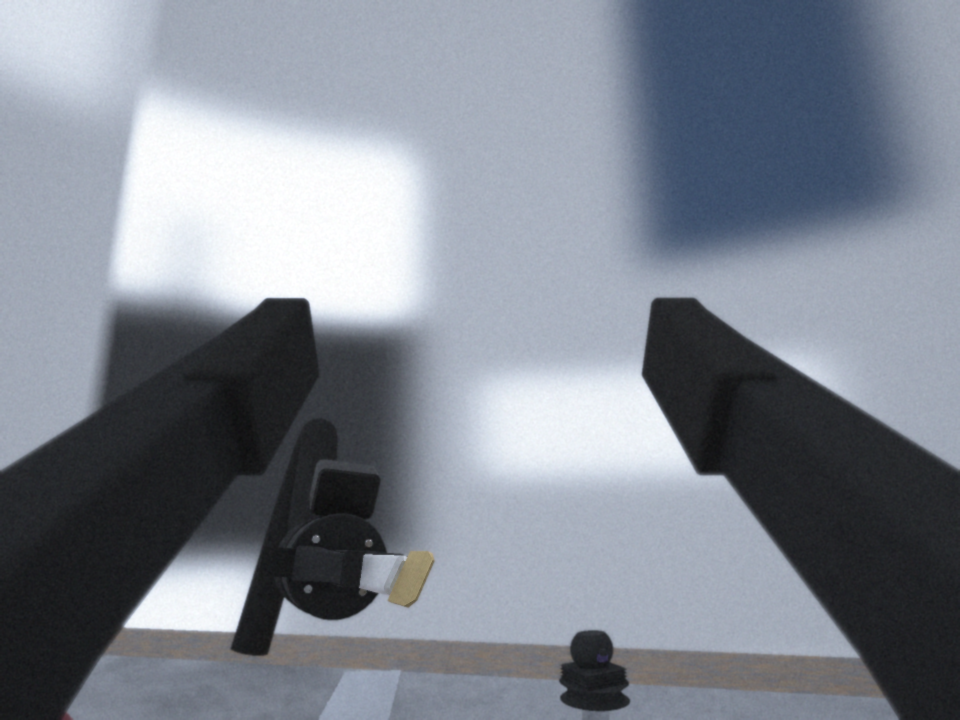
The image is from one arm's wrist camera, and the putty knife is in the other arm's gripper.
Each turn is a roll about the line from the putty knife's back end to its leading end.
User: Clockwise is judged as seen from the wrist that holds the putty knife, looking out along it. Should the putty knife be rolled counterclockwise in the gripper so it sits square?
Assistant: no
